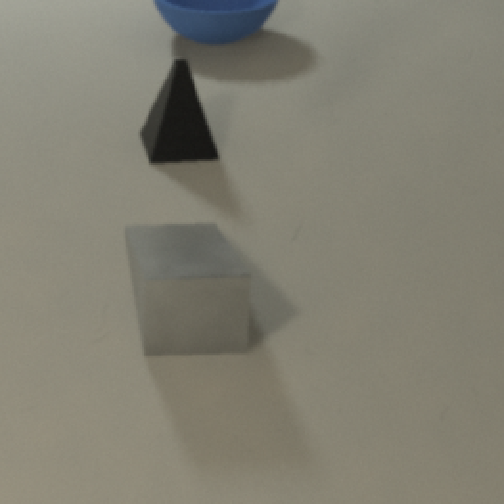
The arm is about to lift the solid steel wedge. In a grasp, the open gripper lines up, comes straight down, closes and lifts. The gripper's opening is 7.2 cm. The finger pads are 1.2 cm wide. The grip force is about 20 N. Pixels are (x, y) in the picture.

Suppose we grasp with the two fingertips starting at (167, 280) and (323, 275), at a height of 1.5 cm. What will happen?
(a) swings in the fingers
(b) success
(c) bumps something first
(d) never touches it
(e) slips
c
